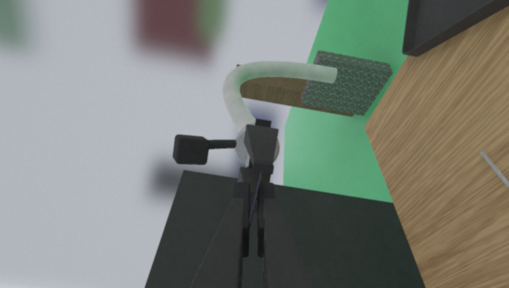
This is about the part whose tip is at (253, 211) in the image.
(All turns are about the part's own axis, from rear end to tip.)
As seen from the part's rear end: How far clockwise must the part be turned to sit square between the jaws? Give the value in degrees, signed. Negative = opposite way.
-13
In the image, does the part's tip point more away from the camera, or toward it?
away
